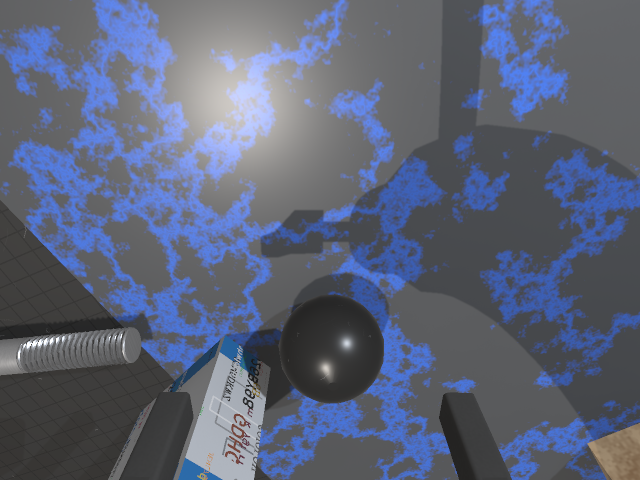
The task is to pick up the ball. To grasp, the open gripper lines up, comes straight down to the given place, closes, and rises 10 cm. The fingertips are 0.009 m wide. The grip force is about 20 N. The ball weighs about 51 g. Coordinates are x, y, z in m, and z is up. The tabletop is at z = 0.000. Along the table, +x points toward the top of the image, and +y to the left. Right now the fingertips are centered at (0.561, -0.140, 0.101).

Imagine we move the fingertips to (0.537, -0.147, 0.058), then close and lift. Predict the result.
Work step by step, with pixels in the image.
Open fingertips: (243, 366) and (424, 367)
Their height above the table: 0.058 m
Way in: clear.
Between the pads: nothing. They close 0.005 m short of it.
Answer: The fingers miss it, and close on air.

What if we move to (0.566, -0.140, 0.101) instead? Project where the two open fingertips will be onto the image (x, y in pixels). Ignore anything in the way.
(190, 394) and (442, 394)

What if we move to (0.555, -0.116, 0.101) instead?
(120, 419) and (364, 419)

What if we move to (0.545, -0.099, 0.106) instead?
(68, 453) and (312, 454)

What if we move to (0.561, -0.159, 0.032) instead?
(275, 289) and (442, 289)

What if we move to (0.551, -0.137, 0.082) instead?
(201, 385) and (414, 385)

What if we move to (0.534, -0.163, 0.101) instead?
(268, 462) and (495, 463)

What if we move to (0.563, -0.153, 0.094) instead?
(235, 384) and (474, 385)

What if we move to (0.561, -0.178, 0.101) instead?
(311, 404) and (558, 405)
